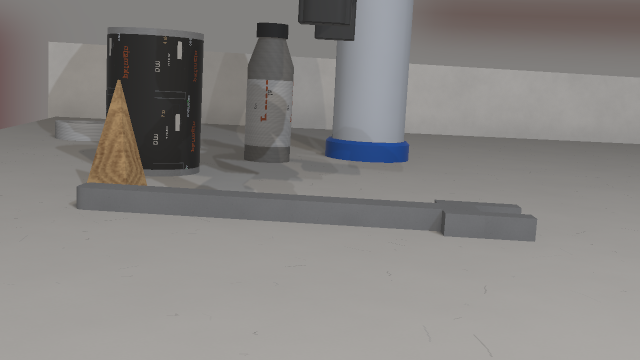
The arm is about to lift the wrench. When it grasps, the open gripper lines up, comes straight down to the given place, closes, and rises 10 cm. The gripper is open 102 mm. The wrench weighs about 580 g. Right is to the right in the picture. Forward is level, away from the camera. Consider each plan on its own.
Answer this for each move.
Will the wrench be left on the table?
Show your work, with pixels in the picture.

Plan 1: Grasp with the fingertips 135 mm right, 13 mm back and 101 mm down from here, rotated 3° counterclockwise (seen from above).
Open fingertips: (592, 247) and (533, 211)
Their height above the table: 4 mm
Way in: clear.
Between the pads: nothing. They close 9 mm to the side of it.
Answer: Yes.

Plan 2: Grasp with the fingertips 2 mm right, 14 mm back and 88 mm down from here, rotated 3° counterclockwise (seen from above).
Open fingertips: (325, 207) and (325, 179)
Their height above the table: 17 mm
Way in: clear.
Between the pads: nothing. They close 4 mm short of it.
Answer: Yes.

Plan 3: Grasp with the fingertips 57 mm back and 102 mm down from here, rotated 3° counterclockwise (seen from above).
Open fingertips: (319, 254) and (320, 212)
Their height above the table: 3 mm
Way in: a finger hits the wrench at (301, 196).
Answer: Yes.

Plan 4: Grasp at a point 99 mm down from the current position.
Open fingertips: (314, 223) and (325, 193)
Their height above the table: 6 mm
Way in: clear.
The fingers overlap it by 7 mm from their tips.
Width at the pads: 21 mm
Once gripped, the pads press on it head-on.
Weight: about 580 g
Center of mass: (321, 209), 2 mm horizontally from the middle of where it's gripped
The pads can hold that.
Answer: No.

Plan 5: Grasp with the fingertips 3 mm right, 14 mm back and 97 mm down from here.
Open fingertips: (320, 224) and (330, 194)
Their height above the table: 8 mm
Way in: clear.
The fingers overlap it by 5 mm from their tips.
Width at the pads: 21 mm
Once gripped, the pads press on it head-on.
Weight: about 580 g
Center of mass: (321, 209), 3 mm horizontally from the middle of where it's gripped
The pads can hold that.
Answer: No.
